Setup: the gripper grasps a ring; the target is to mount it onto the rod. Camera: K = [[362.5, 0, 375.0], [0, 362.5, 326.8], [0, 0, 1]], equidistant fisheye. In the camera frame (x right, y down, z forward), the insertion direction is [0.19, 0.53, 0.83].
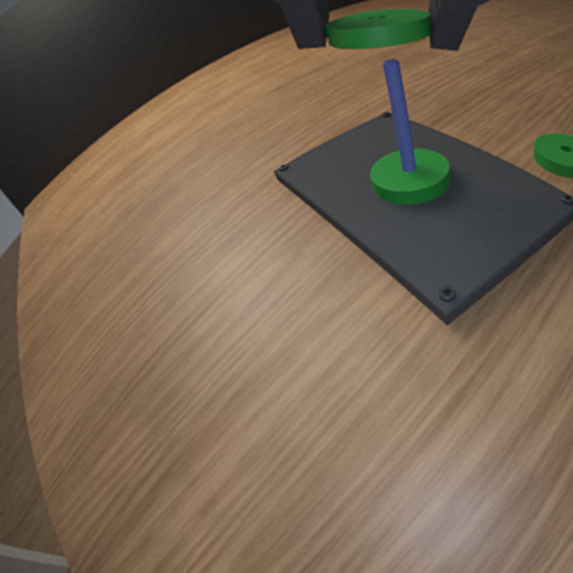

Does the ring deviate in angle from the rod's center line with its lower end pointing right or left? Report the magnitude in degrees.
left, 3°
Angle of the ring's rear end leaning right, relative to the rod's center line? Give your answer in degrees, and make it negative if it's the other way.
+3
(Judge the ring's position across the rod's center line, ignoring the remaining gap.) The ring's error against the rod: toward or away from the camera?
Toward
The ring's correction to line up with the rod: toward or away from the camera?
Away
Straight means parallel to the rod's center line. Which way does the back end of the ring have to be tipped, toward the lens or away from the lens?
Away from the lens
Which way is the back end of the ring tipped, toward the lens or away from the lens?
Toward the lens
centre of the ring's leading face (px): (379, 36)
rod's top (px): (390, 60)
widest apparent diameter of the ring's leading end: 102 px
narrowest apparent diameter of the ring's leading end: 21 px
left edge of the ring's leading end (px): (329, 43)
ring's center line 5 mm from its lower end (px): (377, 23)
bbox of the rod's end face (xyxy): [384, 58, 396, 62]
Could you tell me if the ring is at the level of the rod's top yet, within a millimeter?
no
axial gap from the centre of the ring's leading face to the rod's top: 11.6 mm
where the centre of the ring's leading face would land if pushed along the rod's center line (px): (385, 63)
